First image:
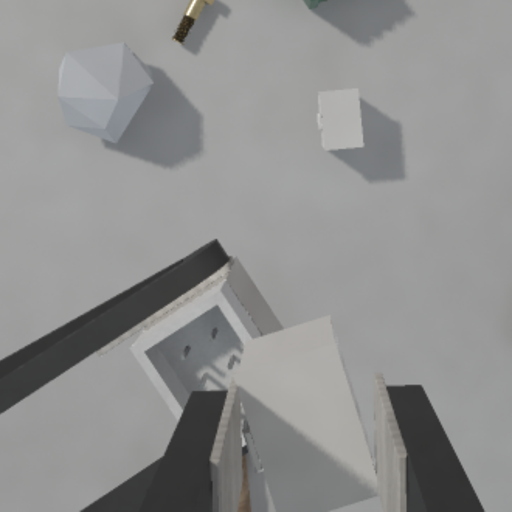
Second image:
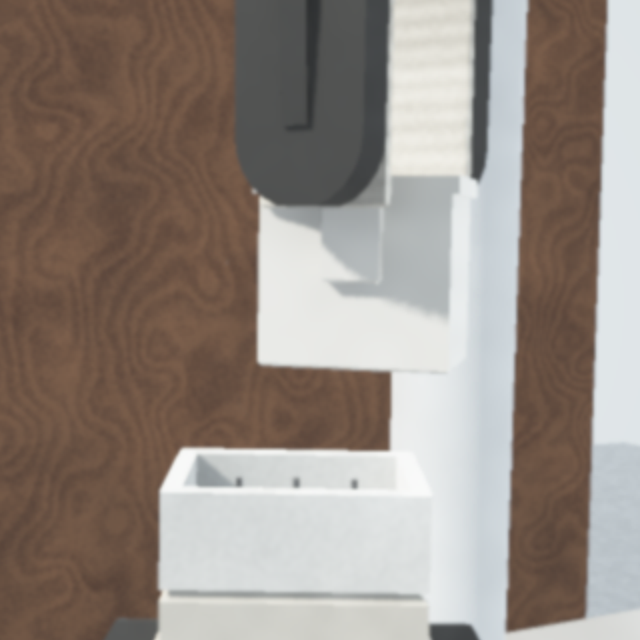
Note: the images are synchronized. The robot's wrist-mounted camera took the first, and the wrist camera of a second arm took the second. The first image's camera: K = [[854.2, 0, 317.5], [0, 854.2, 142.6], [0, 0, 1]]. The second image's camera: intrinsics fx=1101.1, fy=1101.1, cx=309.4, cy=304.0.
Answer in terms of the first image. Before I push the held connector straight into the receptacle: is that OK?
Not yet. Turn the held connector 16 degrees counterclockwise, as seen from its back end. Shift the held connector 16 mm left and 4 mm away from the camera. Then guide it straight in.
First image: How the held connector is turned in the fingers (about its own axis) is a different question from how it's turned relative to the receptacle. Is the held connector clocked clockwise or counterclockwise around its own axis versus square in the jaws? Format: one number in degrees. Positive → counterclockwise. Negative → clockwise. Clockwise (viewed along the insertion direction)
16
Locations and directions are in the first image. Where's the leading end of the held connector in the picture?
(306, 388)
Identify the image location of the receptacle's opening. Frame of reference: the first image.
(214, 379)
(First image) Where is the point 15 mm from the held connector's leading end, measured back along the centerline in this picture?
(307, 420)
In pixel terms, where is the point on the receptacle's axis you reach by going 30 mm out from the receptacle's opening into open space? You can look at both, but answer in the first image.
(191, 445)
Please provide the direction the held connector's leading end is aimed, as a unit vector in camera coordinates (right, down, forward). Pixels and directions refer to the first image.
[-0.02, -0.03, 1.00]
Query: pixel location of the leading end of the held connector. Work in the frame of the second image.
(365, 362)
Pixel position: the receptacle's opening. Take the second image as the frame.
(296, 470)
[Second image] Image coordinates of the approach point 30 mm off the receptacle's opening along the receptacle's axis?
(302, 172)
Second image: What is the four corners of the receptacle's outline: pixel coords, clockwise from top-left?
(196, 452), (397, 455), (411, 490), (181, 487)
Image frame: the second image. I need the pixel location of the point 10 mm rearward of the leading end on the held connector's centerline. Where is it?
(367, 274)
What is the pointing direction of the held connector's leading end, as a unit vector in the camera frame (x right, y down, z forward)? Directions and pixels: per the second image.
[-0.02, 1.00, 0.07]
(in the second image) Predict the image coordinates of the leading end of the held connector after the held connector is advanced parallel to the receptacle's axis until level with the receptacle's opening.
(363, 442)
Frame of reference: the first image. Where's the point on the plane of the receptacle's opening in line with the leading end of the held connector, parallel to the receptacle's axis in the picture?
(306, 371)
